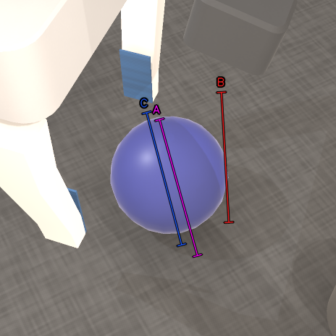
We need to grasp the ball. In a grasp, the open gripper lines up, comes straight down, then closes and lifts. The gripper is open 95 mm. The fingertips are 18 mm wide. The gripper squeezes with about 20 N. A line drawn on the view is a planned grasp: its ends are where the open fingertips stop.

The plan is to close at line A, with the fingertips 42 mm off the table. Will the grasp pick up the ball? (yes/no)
yes
